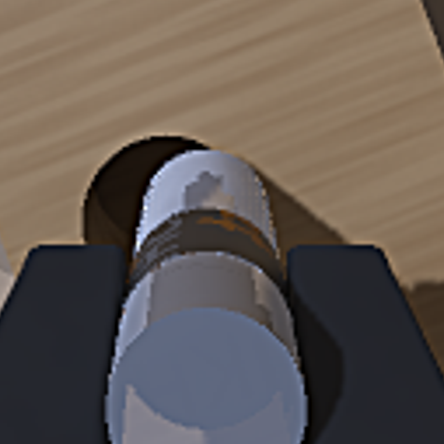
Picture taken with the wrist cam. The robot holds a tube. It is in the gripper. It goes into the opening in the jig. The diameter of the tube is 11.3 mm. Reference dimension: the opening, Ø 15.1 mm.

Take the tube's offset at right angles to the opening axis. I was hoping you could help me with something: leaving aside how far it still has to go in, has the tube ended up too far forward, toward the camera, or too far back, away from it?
forward
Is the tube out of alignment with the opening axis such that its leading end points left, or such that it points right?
right
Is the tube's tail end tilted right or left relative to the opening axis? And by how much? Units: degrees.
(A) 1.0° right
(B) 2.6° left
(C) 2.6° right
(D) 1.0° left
B
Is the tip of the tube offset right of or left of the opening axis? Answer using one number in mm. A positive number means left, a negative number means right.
-3.7
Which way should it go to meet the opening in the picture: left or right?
Left
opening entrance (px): (165, 220)
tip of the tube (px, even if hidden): (206, 210)
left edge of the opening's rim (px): (82, 229)
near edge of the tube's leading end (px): (201, 153)
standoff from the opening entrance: 0.4 mm
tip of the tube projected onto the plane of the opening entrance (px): (206, 208)
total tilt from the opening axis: 2.6°
